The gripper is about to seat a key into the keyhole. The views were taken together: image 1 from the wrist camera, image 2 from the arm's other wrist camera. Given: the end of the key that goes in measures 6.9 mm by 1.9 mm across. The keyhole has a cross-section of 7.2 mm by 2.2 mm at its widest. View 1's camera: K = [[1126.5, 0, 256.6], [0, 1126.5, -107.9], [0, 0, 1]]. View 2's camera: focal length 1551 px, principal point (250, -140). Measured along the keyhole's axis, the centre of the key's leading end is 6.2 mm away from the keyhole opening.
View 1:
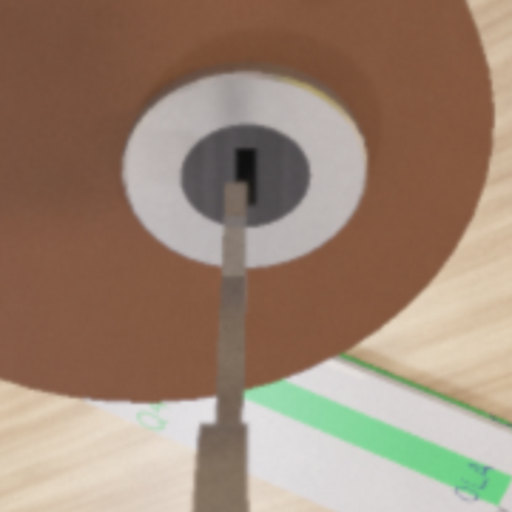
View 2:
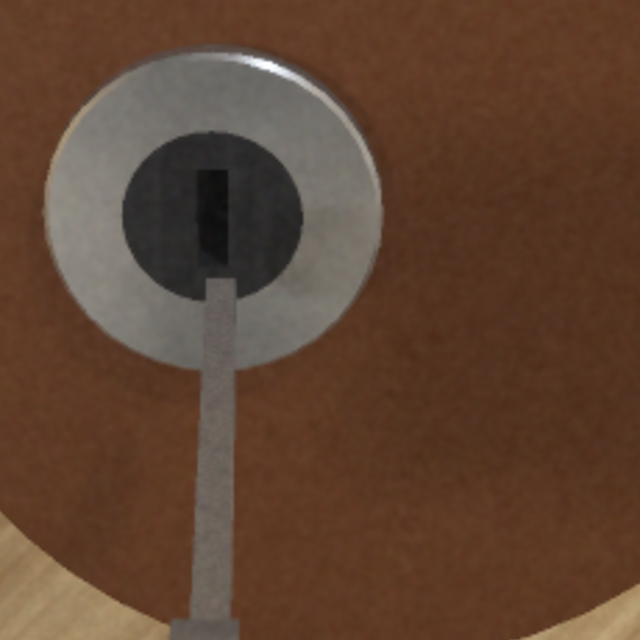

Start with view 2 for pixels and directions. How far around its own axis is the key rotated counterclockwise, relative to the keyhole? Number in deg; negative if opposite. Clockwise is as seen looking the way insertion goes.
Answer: 0
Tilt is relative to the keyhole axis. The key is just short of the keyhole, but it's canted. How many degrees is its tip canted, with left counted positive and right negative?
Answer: +3°
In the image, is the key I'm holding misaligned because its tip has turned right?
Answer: No
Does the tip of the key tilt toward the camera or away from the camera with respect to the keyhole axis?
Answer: toward
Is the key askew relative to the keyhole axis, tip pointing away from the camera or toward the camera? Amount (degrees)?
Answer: 7 degrees toward
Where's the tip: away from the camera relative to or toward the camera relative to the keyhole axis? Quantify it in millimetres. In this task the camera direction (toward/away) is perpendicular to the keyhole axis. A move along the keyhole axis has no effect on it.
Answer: 3 mm away
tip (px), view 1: (236, 195)
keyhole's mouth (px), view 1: (245, 177)
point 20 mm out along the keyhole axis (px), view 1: (251, 336)
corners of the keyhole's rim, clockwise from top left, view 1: (234, 147), (256, 147), (256, 205), (234, 206)
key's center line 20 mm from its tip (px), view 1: (231, 344)
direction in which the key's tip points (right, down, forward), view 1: [0.00, -0.31, 0.95]
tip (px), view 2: (221, 297)
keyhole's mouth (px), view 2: (212, 217)
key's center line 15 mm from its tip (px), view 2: (217, 445)
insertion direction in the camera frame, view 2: [0.03, -0.18, 0.98]
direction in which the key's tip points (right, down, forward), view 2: [0.00, -0.31, 0.95]
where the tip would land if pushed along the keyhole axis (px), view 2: (226, 257)
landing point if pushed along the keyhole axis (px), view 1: (235, 152)
